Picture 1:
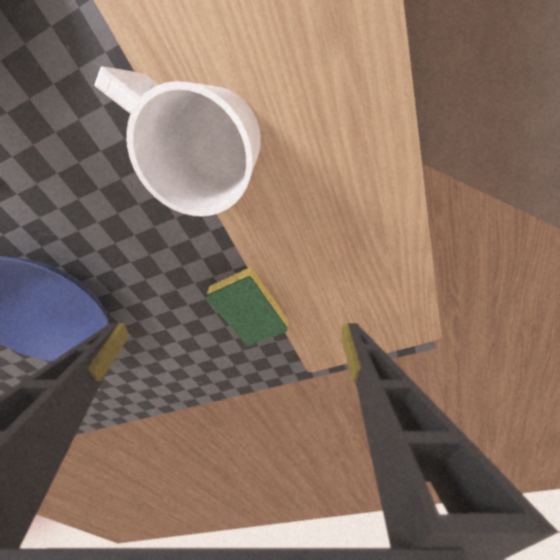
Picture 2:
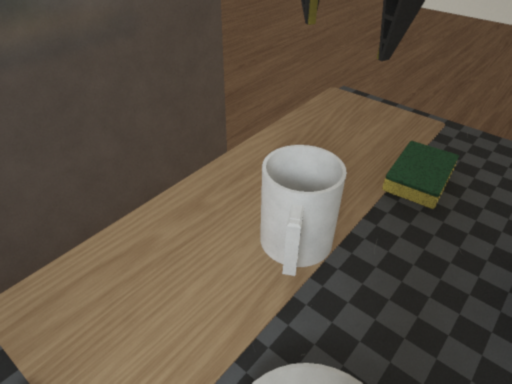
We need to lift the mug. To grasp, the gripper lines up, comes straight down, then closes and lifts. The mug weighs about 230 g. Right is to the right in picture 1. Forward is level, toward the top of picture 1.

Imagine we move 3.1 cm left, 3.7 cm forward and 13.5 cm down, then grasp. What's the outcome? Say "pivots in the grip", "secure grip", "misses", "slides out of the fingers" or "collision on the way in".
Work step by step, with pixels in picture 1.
Open fingertips: (152, 174) and (276, 174)
Their height above the table: 6.2 cm
Way in: clear.
The fingers overlap it by 3.5 cm from their tips.
Width at the pads: 7.0 cm
Once gripped, the pads press on it about 15° from head-on.
Weight: about 230 g
Center of mass: (202, 139), 2.2 cm horizontally from the middle of where it's gripped
The pads can hold that.
Answer: secure grip

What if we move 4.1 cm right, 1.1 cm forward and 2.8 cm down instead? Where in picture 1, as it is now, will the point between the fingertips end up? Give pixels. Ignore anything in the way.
(319, 275)

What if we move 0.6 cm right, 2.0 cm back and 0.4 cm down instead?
(250, 351)

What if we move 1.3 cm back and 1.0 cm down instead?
(239, 334)

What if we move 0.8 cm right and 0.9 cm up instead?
(250, 344)
